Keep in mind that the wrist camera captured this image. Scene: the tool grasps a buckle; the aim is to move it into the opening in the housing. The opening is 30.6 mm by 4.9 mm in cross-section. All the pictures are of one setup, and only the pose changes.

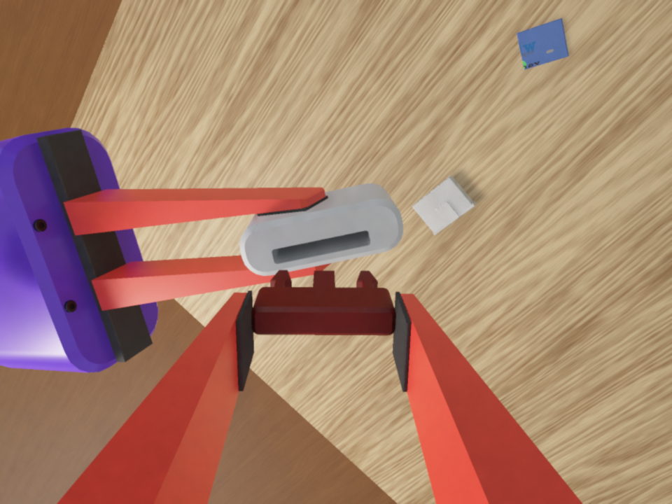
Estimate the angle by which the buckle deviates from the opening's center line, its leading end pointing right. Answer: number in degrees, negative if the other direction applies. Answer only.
0
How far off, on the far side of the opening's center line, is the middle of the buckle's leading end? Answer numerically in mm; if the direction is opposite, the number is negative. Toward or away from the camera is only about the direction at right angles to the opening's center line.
6
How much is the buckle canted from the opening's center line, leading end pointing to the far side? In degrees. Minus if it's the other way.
0
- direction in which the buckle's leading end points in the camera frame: [-0.02, -0.29, 0.96]

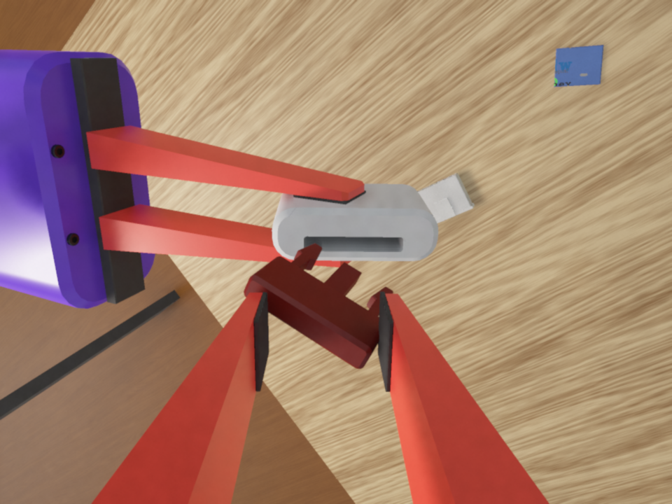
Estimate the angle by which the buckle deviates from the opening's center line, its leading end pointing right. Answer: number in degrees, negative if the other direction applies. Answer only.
21
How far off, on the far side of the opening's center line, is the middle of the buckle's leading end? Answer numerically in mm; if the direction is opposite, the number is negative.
4
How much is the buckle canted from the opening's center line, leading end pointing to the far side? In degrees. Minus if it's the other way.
3
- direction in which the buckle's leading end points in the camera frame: [0.34, -0.34, 0.88]
